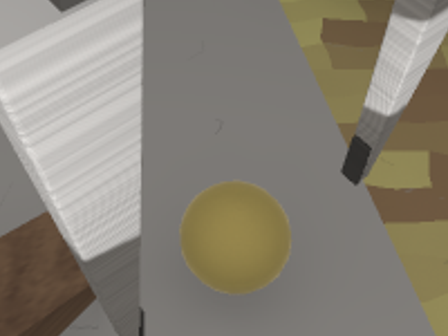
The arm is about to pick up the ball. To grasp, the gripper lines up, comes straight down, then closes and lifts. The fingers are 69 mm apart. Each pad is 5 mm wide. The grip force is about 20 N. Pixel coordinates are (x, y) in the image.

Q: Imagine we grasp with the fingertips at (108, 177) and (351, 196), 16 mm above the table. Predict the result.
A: A finger catches its edge, and pushes it aside.
